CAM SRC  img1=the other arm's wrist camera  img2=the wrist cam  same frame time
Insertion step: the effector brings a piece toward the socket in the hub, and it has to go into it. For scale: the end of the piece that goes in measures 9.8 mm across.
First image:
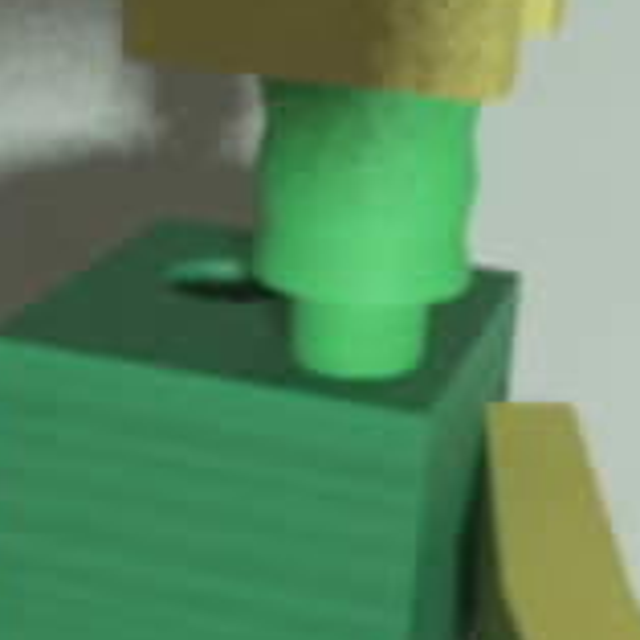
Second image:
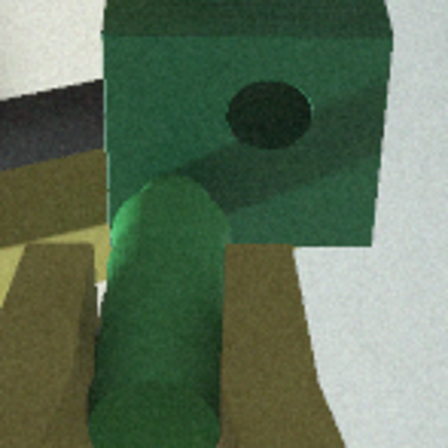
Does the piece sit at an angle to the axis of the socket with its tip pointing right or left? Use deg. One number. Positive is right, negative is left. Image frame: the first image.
1

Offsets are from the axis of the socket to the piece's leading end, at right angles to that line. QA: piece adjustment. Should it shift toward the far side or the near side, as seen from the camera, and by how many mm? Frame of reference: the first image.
Far side, 15.0 mm

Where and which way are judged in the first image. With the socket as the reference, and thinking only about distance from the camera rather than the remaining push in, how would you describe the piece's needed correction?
Further from the camera

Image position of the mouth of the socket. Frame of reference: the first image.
(230,280)

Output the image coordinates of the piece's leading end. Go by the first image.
(354,352)

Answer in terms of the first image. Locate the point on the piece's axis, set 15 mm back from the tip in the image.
(367,147)

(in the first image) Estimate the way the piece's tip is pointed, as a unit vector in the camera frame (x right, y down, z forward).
[-0.06, 0.96, 0.28]

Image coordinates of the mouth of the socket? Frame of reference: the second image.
(269,116)

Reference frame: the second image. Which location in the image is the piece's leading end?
(174,204)

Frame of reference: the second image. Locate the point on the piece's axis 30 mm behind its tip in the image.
(158,378)

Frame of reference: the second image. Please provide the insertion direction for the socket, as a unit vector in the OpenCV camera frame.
[-0.04, -0.54, 0.84]

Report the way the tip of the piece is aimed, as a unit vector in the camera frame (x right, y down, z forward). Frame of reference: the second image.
[0.00, -0.53, 0.85]

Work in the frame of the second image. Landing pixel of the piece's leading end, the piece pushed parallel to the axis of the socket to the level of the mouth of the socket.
(174,203)

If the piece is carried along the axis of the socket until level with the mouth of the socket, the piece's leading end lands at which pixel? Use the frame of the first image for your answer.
(354,356)
